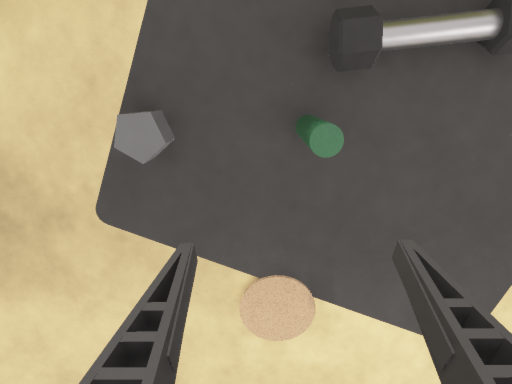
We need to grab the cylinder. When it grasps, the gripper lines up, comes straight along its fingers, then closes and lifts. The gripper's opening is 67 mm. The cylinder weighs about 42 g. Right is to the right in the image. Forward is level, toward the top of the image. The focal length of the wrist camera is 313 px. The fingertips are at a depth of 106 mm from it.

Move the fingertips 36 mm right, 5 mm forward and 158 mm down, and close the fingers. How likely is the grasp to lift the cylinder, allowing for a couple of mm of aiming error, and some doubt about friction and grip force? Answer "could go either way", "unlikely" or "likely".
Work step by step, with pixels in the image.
Open fingertips: (278, 153) and (360, 151)
Their height above the table: 71 mm
Way in: clear.
The fingers overlap it by 9 mm from their tips.
They meet a corner or a slope.
That's too steep for friction to hold.
Answer: unlikely

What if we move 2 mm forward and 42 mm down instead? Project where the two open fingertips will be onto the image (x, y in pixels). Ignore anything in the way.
(213, 204) and (358, 201)

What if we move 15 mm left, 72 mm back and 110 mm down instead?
(211, 266) and (301, 265)

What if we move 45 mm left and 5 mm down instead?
(74, 244) and (261, 241)

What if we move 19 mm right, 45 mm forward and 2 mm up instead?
(251, 117) and (485, 111)
